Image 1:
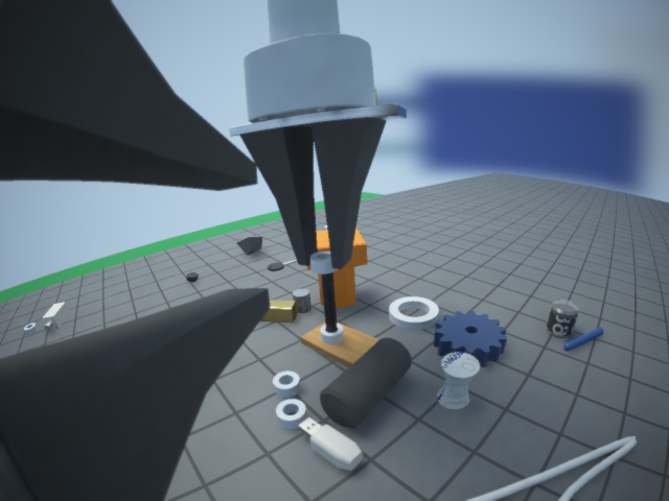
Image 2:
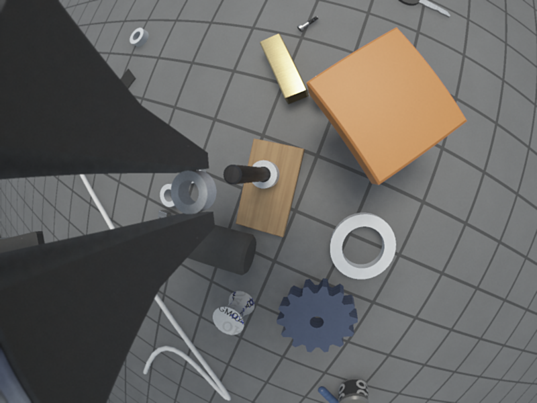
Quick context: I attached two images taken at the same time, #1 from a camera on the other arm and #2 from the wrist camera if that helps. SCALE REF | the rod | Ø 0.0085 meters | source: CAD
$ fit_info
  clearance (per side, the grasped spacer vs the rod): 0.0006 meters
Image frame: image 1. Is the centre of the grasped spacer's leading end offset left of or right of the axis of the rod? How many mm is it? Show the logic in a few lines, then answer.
Leading end at [324, 268], rod at [326, 267]
Gap along the axis ≈ 5.7 mm
Pushed straight on, it lands at [325, 276]
Its miss has a component of 1.9 px left
Scale that way ≈ 1.52 px/mm
Offset = 1.9 / 1.52 = 1.2 mm
Final answer: 1.2 mm left

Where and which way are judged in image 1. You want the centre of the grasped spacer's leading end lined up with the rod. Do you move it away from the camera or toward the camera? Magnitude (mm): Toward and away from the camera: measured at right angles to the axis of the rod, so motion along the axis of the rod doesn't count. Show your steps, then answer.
Image 1: leading end at [324, 268], rod at [326, 267]
Image 2: leading end at [198, 190], rod at [231, 174]
Let g be the gap along the axis, d the offset away from image 1's camera, and s the offset to the right in image 1
s ≈ -1.2 mm
In image 1 it looks -0.4 mm out along the axis: 0.92 g + 0.39 d = -0.4
In image 2 it looks 14.2 mm out along the axis: 0.38 g - 0.78 d - 0.49 s = 14.2
Solving: g = 5.8 mm, d = -14.6 mm
Final answer: 14.6 mm away
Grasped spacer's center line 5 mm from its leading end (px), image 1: [324, 261]
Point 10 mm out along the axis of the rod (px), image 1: [325, 254]
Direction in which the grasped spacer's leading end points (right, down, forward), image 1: [0.05, 0.94, 0.35]
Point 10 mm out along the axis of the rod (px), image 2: [221, 174]
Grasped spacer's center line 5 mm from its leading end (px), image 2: [192, 191]
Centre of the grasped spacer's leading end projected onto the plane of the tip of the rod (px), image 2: [204, 190]

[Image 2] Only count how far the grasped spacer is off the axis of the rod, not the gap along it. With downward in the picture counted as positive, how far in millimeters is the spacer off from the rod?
+5.8 mm

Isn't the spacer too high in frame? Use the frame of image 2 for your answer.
No
